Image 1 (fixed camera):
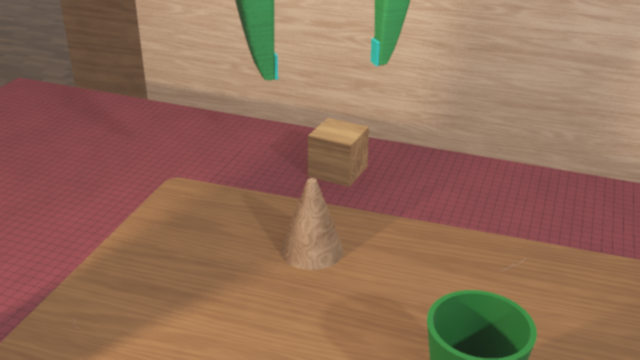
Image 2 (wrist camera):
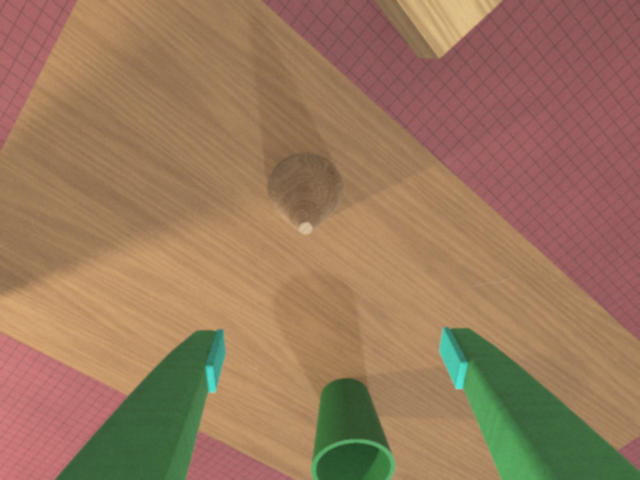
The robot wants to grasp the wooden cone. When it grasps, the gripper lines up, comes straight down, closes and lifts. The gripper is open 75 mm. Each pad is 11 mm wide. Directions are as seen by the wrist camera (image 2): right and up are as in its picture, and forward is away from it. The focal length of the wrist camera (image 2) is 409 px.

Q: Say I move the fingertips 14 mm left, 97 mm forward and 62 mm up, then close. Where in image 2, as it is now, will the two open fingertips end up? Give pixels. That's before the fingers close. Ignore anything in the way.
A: (239, 192) and (367, 193)

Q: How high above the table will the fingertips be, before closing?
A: 45 mm

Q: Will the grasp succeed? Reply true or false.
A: false

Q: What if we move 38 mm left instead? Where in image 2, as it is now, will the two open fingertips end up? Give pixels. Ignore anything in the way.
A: (115, 340) and (333, 338)

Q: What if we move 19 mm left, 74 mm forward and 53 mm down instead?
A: (222, 405) and (364, 403)

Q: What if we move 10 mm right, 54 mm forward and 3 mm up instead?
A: (272, 305) and (428, 304)

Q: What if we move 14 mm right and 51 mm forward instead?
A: (280, 314) and (439, 312)

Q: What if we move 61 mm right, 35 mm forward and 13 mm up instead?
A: (386, 290) and (557, 289)

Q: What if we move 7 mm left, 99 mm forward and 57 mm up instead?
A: (252, 201) and (379, 201)

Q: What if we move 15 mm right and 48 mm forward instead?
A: (281, 315) and (442, 313)

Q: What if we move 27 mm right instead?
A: (302, 340) and (516, 338)
